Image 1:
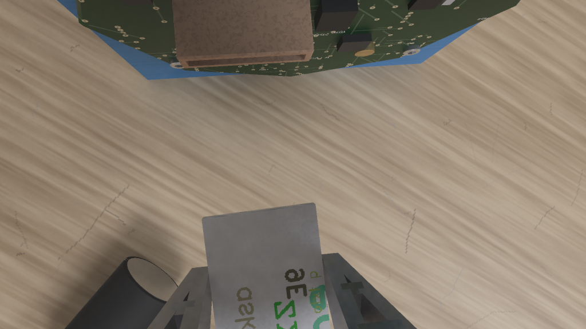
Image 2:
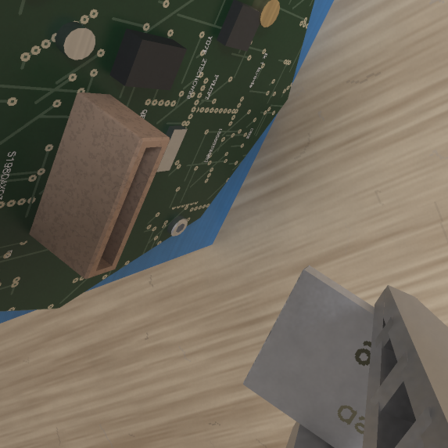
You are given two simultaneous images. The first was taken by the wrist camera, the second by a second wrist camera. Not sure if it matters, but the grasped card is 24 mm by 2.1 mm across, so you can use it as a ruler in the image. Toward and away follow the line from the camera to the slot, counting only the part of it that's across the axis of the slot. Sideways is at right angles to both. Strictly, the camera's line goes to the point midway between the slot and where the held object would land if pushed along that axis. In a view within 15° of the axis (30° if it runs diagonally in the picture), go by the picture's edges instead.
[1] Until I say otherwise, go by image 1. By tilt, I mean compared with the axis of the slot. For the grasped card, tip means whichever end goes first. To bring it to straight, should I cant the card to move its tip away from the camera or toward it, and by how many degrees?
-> Tip away from the camera, 2.7°
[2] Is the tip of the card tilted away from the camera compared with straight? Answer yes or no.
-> no
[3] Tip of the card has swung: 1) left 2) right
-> 1
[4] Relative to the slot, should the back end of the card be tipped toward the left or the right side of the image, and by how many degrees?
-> Toward the left side, 2.3 degrees
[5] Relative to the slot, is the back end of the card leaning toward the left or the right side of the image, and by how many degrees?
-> Toward the right side, 2.3 degrees
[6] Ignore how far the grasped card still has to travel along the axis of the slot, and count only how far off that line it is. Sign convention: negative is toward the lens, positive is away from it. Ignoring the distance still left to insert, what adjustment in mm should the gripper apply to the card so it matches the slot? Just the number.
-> 1
